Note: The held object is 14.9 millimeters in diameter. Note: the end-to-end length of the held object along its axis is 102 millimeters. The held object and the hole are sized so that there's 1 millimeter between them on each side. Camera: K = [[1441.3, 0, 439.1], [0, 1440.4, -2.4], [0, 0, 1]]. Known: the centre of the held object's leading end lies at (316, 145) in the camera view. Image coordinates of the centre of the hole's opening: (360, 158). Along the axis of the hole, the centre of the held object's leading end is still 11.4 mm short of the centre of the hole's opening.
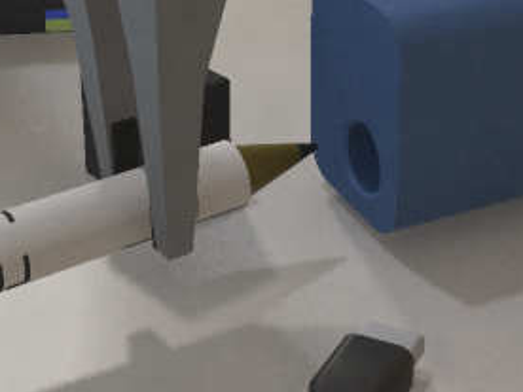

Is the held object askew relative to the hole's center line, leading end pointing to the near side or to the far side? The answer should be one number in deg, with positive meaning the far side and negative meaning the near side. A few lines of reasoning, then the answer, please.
If it were straight, the held object would be seen about 67° from end-on
It's seen about 63° from end-on
Its rear end leans 67 - 63 = 4° to the near side, so its leading end points to the far side
Answer: 4

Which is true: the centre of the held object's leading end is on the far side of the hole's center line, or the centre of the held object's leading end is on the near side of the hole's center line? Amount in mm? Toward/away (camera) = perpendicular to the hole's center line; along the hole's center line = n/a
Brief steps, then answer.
Leading end at (316, 145), hole at (360, 158)
Gap along the axis ≈ 11.4 mm
Pushed straight in, it lands at (361, 135)
Its miss has a component of 5.9 px to the near side
Scale that way ≈ 1.85 px/mm
Offset = 5.9 / 1.85 = 3.2 mm
Answer: near side, 3.2 mm

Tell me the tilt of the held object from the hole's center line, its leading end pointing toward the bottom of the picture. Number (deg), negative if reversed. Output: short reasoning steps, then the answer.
Leading end at (316, 145)
50 mm back along its center line: (107, 216)
If it were straight, that would be at (96, 196)
The difference has a component of 22.1 px toward the bottom of the picture
At about 4.92 px/mm, that's 22.1 / 4.92 = 4.5 mm
Its rear end leans asin(4.5 / 50) = 5° that way, so its leading end points toward the top of the picture
Answer: -5

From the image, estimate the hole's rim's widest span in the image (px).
74 px

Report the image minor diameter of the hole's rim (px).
31 px

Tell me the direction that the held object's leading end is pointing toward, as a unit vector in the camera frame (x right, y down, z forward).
[0.80, -0.23, 0.55]

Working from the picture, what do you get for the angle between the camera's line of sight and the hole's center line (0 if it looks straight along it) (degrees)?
65 degrees
